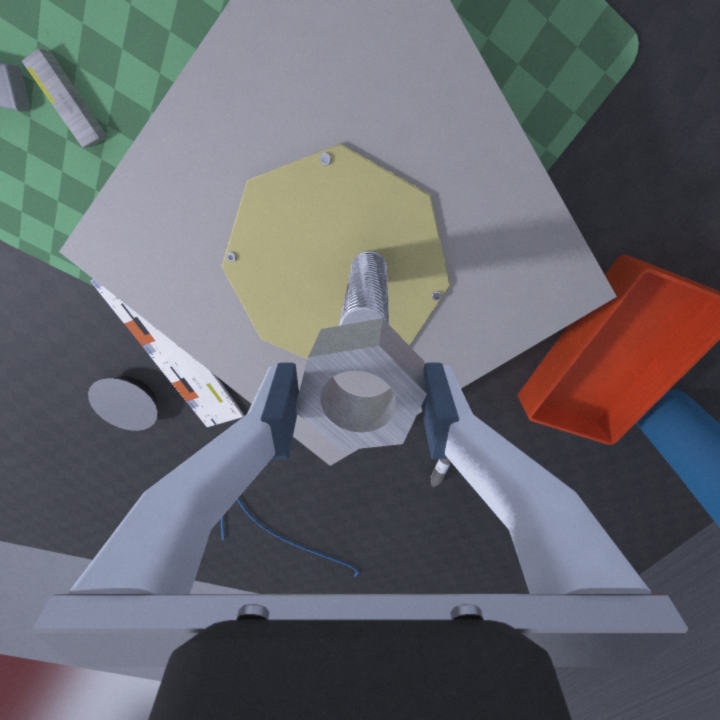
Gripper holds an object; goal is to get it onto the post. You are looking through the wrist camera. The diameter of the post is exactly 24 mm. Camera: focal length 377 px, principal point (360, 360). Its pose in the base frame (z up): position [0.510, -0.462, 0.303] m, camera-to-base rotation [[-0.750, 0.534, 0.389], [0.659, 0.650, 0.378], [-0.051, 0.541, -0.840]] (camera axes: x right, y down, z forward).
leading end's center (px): (364, 369)
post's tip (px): (363, 331)
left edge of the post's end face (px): (340, 329)
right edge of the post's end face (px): (387, 332)
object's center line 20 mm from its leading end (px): (358, 402)
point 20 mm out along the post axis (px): (361, 353)
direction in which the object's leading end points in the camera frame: [0.11, -0.50, 0.86]
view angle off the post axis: 28.5 deg

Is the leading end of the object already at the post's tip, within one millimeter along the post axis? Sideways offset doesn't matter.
no
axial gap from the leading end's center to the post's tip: 38.9 mm
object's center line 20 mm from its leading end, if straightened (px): (361, 404)
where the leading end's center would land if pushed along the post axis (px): (367, 322)

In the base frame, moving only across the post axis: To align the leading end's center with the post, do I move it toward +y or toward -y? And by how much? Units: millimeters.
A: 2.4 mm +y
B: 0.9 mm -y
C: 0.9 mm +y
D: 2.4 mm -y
A

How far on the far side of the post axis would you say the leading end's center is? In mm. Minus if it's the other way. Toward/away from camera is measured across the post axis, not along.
-4.8

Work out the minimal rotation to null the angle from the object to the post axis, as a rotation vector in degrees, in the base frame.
[-4, -1, 0]

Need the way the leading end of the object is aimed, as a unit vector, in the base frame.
[-0.01, 0.07, -1.00]

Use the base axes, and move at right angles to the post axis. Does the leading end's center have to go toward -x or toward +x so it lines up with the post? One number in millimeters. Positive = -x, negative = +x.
-4.5

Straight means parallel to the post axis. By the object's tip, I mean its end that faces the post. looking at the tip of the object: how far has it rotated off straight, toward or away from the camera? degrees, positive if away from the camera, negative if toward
+2.2°

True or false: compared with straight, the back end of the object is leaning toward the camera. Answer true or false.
true

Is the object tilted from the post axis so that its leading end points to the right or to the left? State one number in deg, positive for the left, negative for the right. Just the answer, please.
-3.4

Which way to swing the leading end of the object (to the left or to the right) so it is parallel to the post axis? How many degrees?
left, 3.4 deg
